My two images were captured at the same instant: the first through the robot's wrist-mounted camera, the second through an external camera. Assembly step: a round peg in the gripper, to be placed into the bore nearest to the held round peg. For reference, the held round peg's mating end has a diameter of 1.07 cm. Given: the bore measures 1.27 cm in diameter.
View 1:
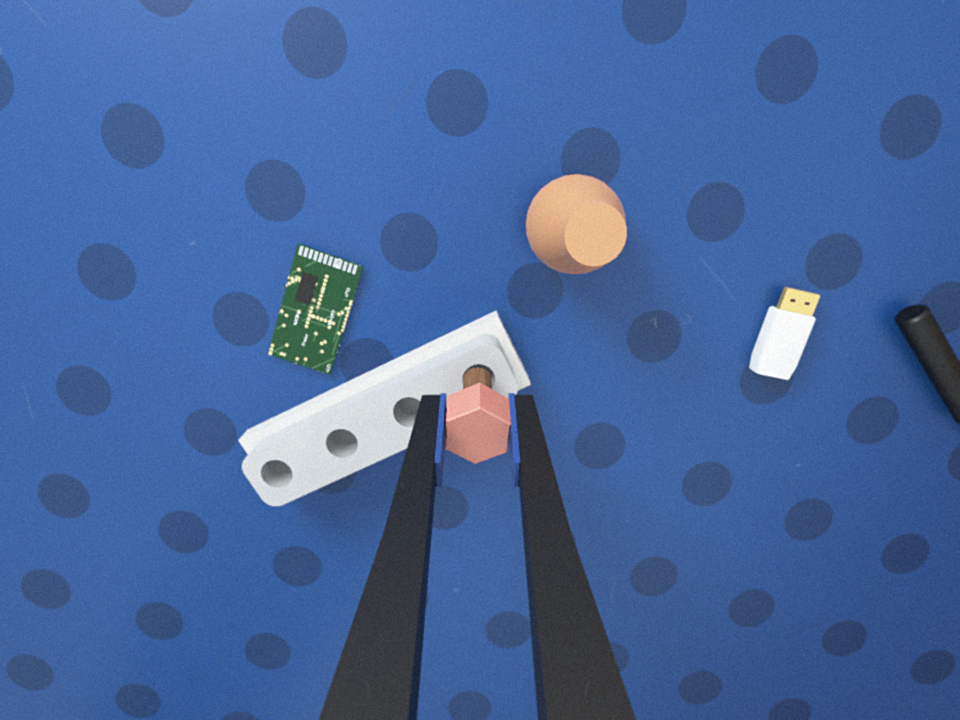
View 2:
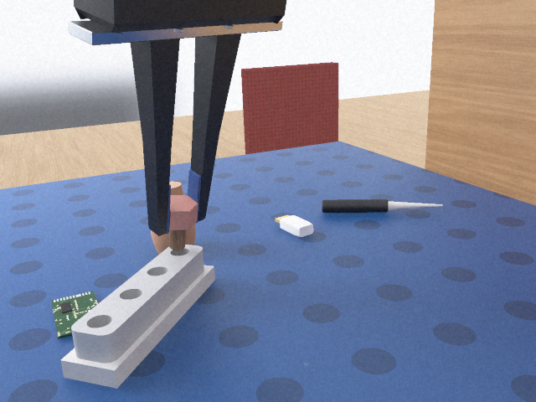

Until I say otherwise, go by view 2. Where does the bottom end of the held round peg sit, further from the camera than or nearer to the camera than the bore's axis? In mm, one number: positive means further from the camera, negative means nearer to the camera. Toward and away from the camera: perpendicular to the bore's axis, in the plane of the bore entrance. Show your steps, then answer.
View 2: tip at (177, 247), bore at (179, 251)
View 1: tip at (477, 377), bore at (478, 379)
Let g be the gap along the axis, d the offset away from view 2's camera, and s the offset to the right in view 2
s ≈ -1.6 mm
In view 2 it looks 3.0 mm out along the axis: 0.92 g + 0.4 d = 3.0
In view 1 it looks -1.0 mm out along the axis: 0.34 g - 0.75 d + 0.57 s = -1.0
Solving: g = 2.7 mm, d = 1.3 mm
Final answer: 1.3
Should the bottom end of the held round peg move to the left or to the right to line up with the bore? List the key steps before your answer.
Tip at (177, 247), bore at (179, 251)
Gap along the axis ≈ 2.7 mm
Pushed straight in, it lands at (177, 251)
Its miss has a component of 2.5 px to the left
Scale that way ≈ 1.51 px/mm
Offset = 2.5 / 1.51 = 1.7 mm
Final answer: Right
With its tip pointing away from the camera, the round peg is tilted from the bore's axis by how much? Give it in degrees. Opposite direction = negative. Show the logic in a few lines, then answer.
If it were straight, the round peg would be seen about 67° from end-on
It's seen about 55° from end-on
Its back end leans 67 - 55 = 12° nearer to the camera, so its tip points further from the camera
Final answer: 12
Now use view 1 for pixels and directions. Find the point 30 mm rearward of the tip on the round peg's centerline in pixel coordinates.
(477, 427)
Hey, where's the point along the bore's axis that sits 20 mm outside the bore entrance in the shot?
(479, 399)
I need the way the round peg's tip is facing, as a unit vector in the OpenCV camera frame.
[0.00, -0.53, 0.85]
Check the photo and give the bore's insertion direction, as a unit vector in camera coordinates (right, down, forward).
[-0.02, -0.31, 0.95]
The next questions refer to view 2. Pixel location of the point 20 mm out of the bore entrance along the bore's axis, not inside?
(177, 224)
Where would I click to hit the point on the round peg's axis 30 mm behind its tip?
(179, 209)
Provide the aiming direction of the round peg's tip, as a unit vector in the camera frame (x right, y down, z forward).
[-0.13, 0.87, 0.48]
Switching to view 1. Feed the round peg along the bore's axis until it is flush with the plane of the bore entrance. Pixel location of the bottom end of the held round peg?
(477, 374)
